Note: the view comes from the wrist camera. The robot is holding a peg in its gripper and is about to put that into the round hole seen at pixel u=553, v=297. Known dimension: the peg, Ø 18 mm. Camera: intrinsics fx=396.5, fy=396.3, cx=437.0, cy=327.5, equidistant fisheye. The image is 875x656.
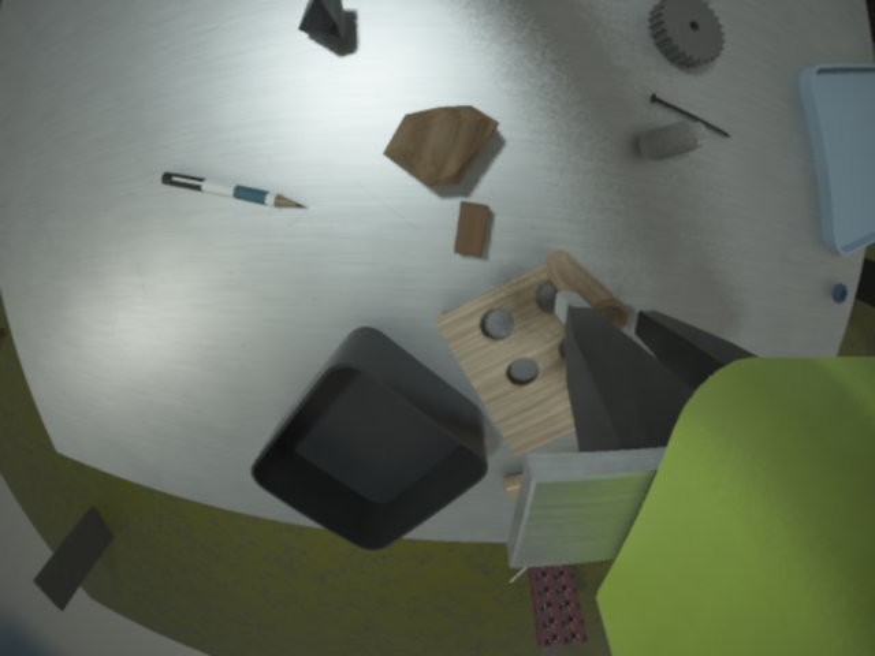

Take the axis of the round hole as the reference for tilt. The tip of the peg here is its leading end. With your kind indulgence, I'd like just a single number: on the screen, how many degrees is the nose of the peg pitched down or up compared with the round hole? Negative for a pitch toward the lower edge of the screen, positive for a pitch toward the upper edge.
+3°
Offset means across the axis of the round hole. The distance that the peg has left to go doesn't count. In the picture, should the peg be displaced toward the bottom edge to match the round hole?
Yes
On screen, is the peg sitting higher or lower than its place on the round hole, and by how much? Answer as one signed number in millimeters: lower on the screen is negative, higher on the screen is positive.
+21.2 mm
